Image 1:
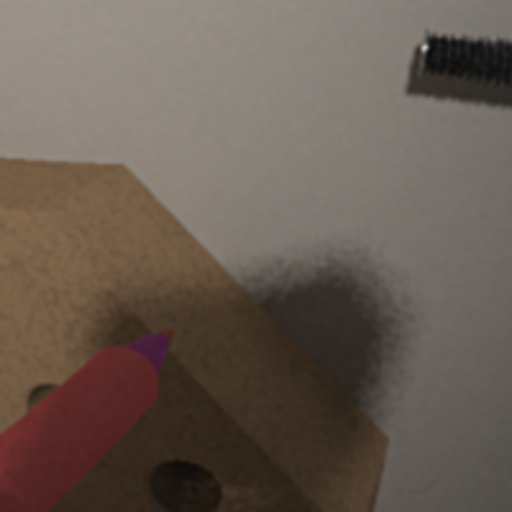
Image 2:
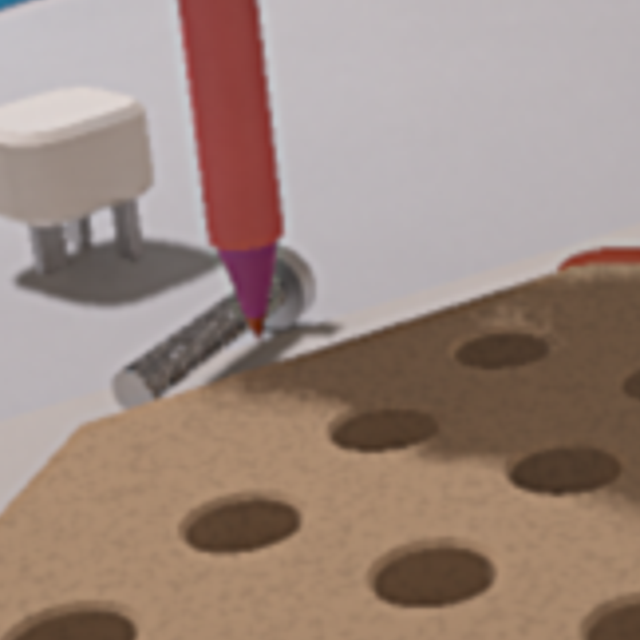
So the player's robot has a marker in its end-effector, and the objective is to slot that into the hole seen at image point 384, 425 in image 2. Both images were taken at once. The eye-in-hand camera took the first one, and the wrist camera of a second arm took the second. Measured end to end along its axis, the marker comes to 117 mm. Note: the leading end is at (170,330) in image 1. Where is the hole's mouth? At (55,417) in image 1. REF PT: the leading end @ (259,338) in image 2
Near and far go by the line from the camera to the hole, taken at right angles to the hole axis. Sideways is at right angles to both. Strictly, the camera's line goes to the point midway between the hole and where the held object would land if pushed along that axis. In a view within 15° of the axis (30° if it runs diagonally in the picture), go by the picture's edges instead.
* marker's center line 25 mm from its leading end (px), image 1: (107,395)
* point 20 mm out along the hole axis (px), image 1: (3,462)
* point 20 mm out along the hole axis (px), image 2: (373,311)
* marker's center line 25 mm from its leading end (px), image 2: (242,206)
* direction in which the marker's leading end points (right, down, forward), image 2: [0.05, 0.95, 0.31]
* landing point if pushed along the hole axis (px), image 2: (260,352)
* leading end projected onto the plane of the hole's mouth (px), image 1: (176,324)

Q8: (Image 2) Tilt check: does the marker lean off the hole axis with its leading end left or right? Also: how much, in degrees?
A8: 0.0 deg

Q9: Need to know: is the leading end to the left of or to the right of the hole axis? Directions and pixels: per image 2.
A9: left

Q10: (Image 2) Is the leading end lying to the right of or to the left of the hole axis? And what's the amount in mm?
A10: 19.4 mm left

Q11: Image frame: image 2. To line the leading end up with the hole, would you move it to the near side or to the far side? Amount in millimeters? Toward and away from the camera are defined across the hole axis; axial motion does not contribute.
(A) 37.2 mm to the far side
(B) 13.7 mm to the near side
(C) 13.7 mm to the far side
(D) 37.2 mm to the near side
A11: D

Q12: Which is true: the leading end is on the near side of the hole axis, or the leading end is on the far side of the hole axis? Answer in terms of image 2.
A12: far side

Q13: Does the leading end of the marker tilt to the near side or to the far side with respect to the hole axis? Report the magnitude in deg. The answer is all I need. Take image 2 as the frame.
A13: 0.7 deg to the far side
